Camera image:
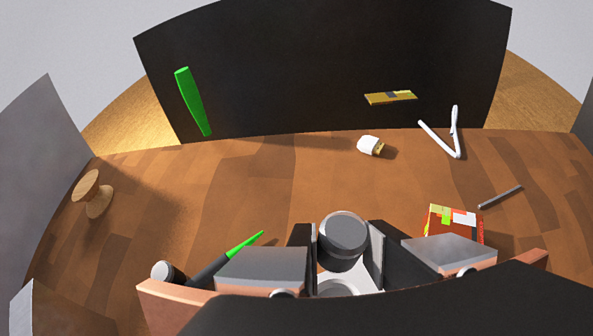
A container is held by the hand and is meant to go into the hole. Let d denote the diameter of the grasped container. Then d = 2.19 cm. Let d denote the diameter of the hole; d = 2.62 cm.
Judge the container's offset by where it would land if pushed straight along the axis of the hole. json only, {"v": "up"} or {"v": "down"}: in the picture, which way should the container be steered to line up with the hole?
{"v": "down"}
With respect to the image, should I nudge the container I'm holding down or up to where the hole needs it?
down
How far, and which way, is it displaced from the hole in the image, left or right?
2.0 mm right
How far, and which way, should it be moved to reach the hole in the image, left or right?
2.0 mm left
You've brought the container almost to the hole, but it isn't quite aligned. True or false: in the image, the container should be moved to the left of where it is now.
True
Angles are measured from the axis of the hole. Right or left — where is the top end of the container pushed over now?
It is pushed over to the right.
